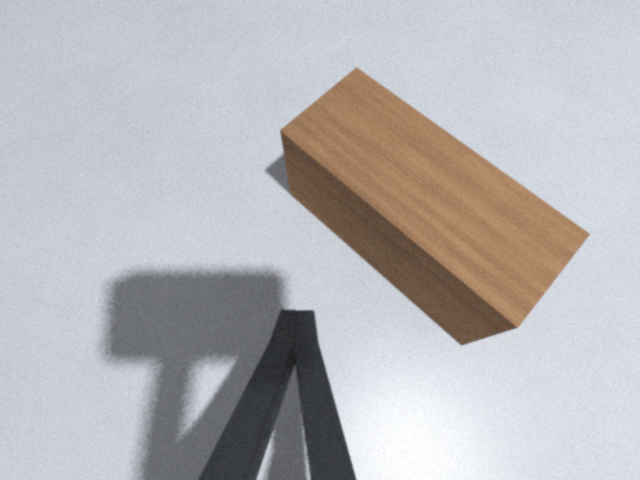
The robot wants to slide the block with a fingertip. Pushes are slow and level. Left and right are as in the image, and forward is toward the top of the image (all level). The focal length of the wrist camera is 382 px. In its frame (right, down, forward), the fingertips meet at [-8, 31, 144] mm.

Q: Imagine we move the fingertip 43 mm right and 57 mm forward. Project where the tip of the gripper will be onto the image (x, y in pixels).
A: [399, 187]

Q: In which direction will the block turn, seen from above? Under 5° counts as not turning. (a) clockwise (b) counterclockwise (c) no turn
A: a
